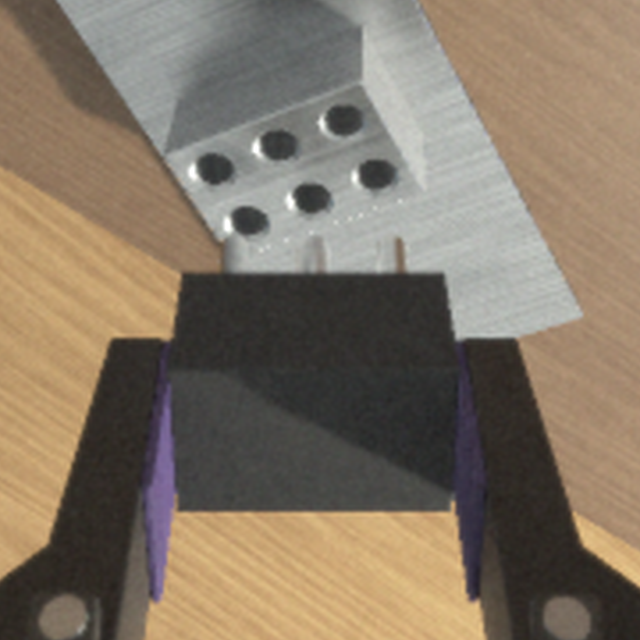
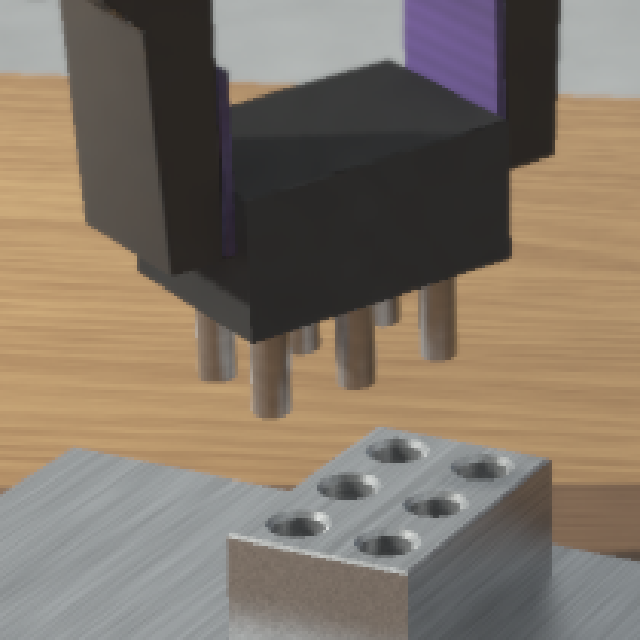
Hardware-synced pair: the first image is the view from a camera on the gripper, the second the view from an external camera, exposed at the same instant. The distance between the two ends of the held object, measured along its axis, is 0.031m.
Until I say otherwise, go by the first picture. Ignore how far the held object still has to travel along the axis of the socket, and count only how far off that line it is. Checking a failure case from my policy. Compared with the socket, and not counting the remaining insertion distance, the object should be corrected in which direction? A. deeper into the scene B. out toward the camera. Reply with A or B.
B
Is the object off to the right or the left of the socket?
It's off to the right.
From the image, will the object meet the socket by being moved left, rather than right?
Yes
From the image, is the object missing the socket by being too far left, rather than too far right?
No
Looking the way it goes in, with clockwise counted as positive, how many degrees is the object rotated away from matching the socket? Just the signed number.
+26
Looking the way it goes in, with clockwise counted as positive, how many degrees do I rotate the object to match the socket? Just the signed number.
-26
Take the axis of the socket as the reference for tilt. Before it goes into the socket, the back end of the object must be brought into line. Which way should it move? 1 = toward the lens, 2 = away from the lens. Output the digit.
2
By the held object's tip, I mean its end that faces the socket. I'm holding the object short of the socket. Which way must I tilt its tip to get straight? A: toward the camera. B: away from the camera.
A
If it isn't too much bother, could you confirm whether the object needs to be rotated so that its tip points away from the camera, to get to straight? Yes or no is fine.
No
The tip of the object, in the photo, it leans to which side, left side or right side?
left
